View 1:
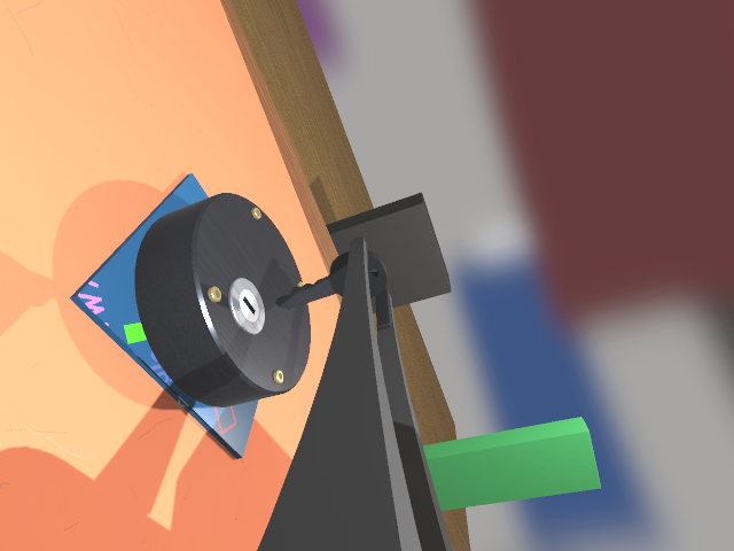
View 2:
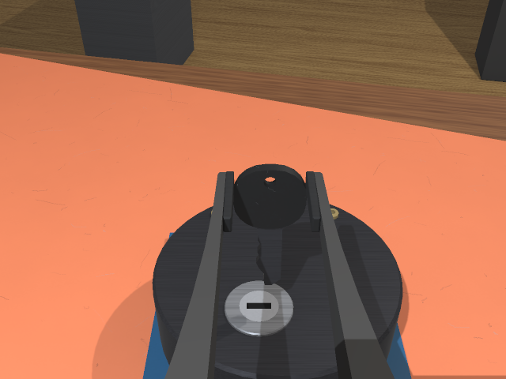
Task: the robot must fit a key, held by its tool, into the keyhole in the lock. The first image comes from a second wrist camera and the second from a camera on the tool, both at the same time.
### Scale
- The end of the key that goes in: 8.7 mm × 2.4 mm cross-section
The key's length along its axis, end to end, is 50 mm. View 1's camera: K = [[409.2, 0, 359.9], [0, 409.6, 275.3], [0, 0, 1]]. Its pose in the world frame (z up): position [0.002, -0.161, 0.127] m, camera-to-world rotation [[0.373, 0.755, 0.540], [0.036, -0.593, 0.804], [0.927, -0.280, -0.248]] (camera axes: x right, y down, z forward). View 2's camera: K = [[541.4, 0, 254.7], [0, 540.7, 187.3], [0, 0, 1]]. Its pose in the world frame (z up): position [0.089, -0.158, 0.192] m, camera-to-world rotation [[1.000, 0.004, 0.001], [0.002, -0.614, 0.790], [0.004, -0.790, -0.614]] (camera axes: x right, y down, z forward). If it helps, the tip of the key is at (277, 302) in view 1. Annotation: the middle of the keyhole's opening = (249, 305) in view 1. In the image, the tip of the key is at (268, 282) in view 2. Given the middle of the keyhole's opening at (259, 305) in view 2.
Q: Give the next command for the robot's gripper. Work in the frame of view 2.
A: Swing the key's rear end 2° toward the camera, pivoting on its tip. Shift the key 3.1 mm left and 0.6 mm toward the camera. Then guide it straight in.
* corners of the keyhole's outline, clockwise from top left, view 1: (244, 295), (255, 310), (253, 315), (242, 300)
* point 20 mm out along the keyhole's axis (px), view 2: (259, 268)
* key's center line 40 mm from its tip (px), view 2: (269, 192)
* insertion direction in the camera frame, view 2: [0.00, 0.79, 0.61]
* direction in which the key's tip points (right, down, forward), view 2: [0.00, 0.81, 0.58]
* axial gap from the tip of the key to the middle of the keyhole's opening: 12.2 mm
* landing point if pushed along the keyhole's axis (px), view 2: (267, 304)
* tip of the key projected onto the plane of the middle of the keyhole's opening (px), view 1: (253, 309)
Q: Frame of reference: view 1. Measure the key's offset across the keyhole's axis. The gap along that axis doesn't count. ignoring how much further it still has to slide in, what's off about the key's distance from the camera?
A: it's too far
